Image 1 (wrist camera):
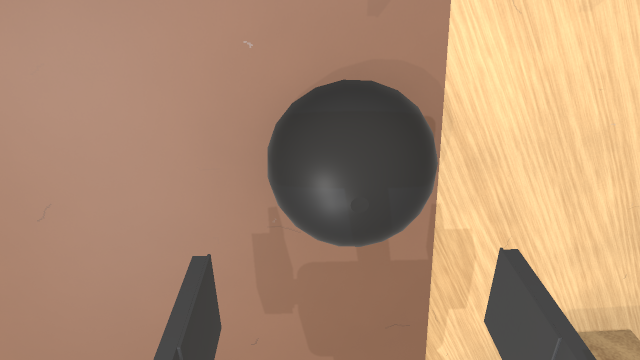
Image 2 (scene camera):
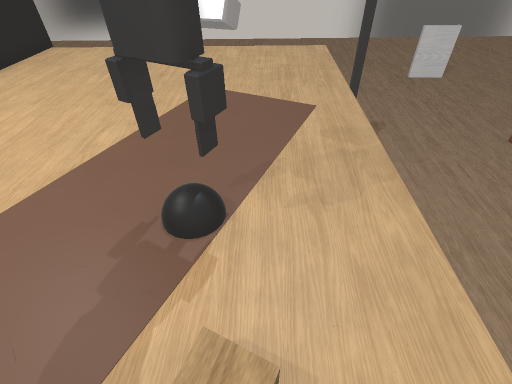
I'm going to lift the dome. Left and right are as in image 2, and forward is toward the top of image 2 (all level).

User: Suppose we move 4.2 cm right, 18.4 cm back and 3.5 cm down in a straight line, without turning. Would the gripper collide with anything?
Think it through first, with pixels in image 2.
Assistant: Path of the gripper's tip: [179, 141] to [198, 369]
Height above the table: 8.8 cm to 5.4 cm
Nothing is in the way.
Answer: No.
